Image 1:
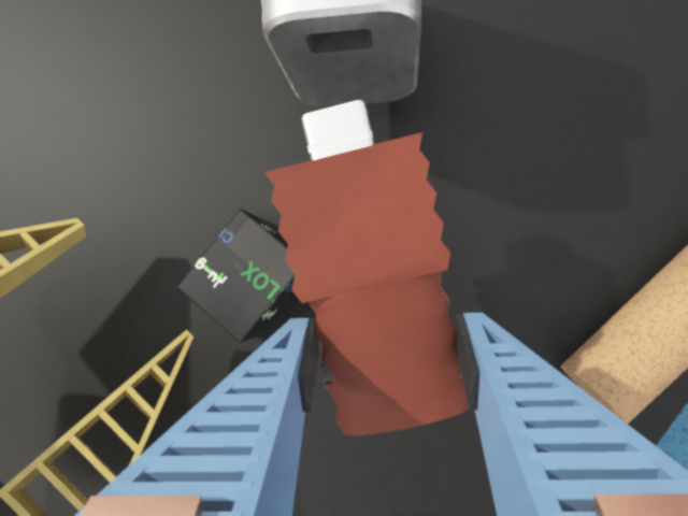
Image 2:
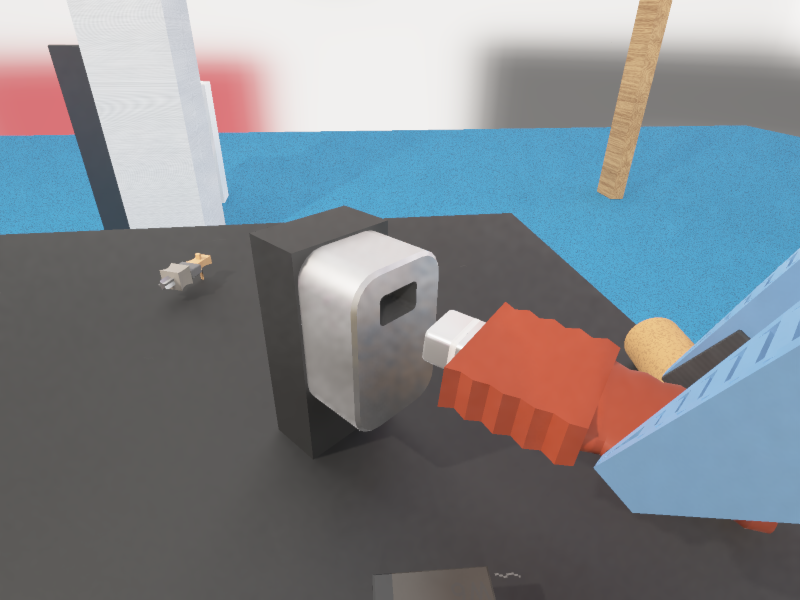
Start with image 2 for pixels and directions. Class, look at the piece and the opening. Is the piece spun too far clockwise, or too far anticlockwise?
clockwise

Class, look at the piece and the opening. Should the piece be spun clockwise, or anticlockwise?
anticlockwise

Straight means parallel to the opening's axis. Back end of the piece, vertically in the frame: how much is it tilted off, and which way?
3.4°, up

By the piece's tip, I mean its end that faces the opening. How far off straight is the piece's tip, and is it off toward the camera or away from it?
10.9°, toward the camera

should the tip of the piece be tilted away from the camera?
yes

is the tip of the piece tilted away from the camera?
no

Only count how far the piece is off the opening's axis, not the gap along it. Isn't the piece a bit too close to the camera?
Yes

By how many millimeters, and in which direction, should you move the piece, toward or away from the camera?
0.7 mm away from the camera

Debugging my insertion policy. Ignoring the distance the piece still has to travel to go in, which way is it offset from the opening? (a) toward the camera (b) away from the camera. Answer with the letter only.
a

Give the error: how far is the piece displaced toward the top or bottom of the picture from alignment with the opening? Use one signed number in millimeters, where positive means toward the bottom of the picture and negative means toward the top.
+3.2 mm
